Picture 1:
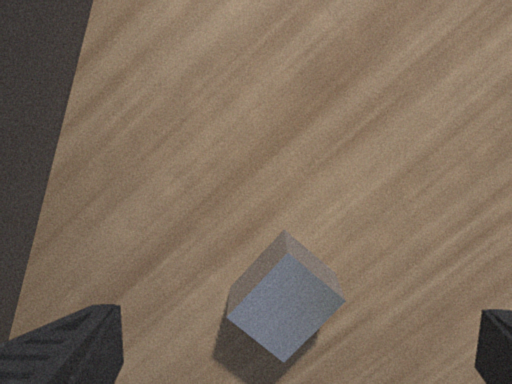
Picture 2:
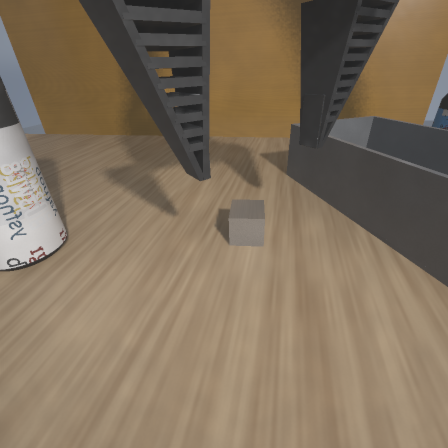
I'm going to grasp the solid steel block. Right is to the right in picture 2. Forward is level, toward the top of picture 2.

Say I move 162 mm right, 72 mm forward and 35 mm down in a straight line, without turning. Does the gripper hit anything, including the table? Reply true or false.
true
